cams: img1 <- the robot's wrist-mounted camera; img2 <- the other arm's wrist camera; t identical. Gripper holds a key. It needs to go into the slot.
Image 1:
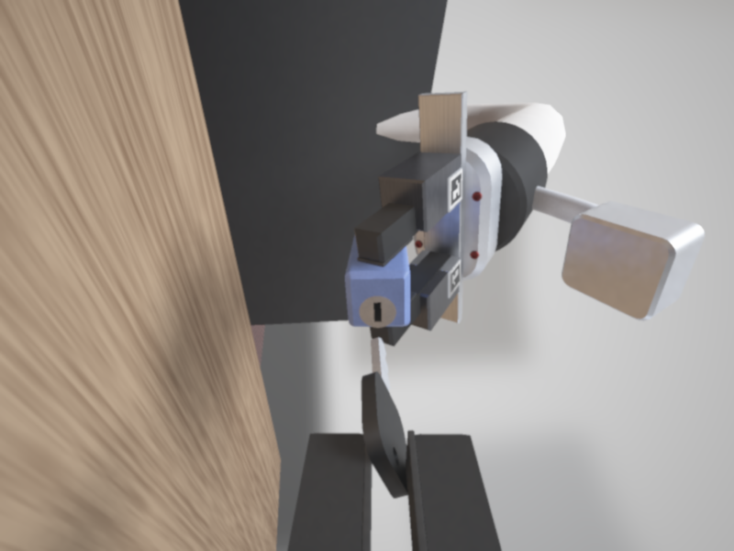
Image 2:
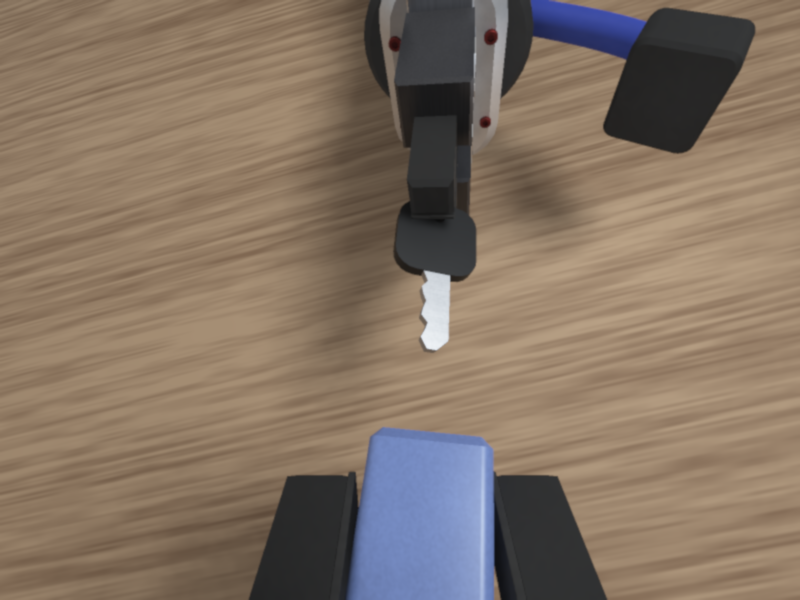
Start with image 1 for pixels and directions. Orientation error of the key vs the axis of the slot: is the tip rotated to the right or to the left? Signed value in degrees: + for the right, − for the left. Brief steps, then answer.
Tip at [378, 342]
30 mm back along its center line: [384, 414]
If it were straight, that would be at [376, 412]
The difference has a component of 8.6 px to the right
At about 3.81 px/mm, that's 8.6 / 3.81 = 2.3 mm
Its rear end leans asin(2.3 / 30) = 4° that way, so its tip points to the left
Answer: -4

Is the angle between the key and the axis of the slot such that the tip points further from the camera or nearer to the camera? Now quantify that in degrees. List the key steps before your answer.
Tip at [378, 342]
30 mm back along its center line: [384, 414]
If it were straight, that would be at [376, 412]
The difference has a component of 2.0 px further from the camera
At about 2.77 px/mm, that's 2.0 / 2.77 = 0.7 mm
Its rear end leans asin(0.7 / 30) = 1° that way, so its tip points nearer to the camera
Answer: 1° nearer

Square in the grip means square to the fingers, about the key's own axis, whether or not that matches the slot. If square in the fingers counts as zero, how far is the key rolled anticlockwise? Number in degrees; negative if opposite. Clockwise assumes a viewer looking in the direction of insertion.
21

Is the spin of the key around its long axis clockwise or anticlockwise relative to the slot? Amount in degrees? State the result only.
18° anticlockwise

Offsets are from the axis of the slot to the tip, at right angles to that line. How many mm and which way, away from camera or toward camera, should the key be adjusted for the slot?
2.2 mm away from the camera.

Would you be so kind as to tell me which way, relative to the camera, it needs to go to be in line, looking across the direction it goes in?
Away from the camera
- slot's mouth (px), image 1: [377, 312]
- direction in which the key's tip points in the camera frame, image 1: [-0.04, -0.46, 0.89]
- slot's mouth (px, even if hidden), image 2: [413, 440]
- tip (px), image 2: [430, 350]
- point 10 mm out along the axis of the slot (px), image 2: [417, 398]
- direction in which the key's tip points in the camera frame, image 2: [-0.08, 0.88, -0.46]
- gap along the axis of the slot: 22.5 mm
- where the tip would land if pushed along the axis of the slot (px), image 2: [422, 440]
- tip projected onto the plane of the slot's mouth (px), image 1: [379, 307]

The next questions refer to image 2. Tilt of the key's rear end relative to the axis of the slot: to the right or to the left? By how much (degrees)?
2° left

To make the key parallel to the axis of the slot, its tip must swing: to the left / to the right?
left

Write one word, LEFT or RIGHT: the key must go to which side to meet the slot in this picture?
LEFT
